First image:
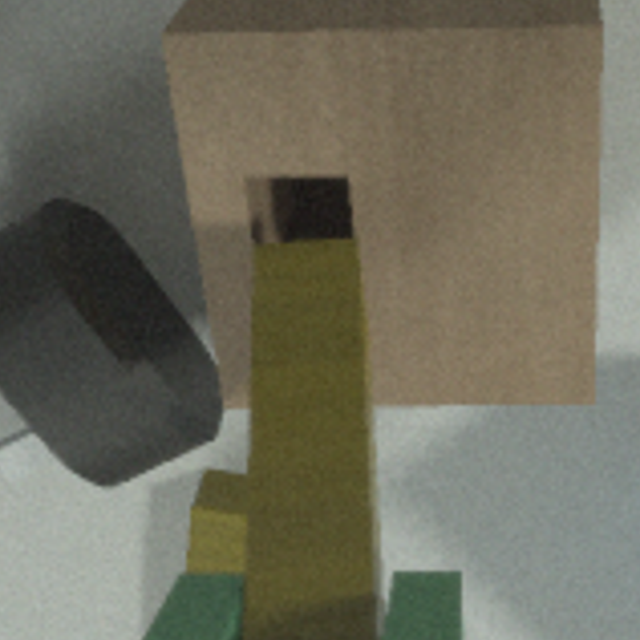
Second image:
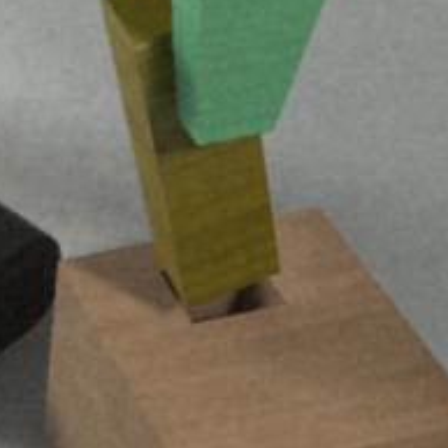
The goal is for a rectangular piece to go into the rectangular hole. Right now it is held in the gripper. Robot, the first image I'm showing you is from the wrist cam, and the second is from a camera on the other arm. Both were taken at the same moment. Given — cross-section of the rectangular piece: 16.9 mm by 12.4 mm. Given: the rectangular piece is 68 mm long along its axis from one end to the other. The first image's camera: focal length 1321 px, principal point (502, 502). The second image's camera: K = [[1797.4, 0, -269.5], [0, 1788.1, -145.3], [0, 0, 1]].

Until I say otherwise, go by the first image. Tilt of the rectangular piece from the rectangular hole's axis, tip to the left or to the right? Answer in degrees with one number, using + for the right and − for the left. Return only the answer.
-11
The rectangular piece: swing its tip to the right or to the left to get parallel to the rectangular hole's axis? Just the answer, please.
right
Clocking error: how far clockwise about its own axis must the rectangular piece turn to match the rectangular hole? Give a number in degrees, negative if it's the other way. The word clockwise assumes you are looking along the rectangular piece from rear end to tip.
0
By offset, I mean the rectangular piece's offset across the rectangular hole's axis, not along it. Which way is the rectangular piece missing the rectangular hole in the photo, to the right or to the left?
It's missing it to the right.
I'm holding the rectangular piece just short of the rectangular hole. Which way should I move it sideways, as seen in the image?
Left.
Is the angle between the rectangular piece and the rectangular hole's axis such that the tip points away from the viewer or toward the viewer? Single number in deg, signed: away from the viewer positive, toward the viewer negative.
-13
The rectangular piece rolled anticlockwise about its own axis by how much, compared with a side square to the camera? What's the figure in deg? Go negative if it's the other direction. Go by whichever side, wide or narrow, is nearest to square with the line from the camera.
6
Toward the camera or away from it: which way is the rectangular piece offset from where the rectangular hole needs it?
Away
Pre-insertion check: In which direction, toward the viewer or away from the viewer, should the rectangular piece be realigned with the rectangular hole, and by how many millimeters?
Toward the viewer, 2 mm
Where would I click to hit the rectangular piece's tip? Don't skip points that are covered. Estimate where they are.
(314, 290)
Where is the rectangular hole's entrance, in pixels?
(303, 241)
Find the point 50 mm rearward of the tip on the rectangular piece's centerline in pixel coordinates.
(319, 631)
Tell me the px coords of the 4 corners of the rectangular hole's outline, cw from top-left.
(243, 176), (348, 175), (360, 302), (261, 304)
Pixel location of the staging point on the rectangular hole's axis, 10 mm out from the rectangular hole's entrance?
(292, 277)
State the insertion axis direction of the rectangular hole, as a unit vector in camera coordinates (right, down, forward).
[0.01, -0.59, 0.81]
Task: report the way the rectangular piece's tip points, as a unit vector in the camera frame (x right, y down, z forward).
[-0.10, -0.78, 0.61]
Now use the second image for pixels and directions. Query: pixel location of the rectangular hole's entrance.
(222, 287)
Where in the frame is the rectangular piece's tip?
(217, 265)
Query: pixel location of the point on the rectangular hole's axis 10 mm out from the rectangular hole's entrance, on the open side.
(228, 245)
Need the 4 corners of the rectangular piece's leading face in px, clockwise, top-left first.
(160, 257), (244, 223), (276, 272), (189, 308)
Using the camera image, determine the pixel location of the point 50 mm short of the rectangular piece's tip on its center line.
(183, 78)
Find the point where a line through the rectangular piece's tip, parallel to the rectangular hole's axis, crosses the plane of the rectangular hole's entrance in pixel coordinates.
(212, 298)
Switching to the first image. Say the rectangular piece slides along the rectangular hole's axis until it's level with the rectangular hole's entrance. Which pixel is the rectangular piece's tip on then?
(322, 262)
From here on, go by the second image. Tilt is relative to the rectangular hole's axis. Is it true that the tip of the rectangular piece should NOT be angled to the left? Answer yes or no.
no
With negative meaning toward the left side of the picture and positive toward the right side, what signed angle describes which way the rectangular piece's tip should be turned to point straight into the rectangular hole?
-10°
